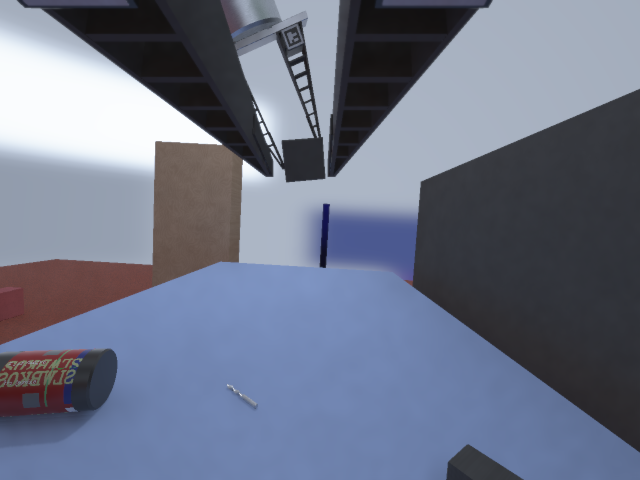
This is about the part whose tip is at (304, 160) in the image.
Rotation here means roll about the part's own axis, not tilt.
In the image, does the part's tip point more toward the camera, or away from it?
toward
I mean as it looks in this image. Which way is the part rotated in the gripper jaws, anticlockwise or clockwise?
clockwise
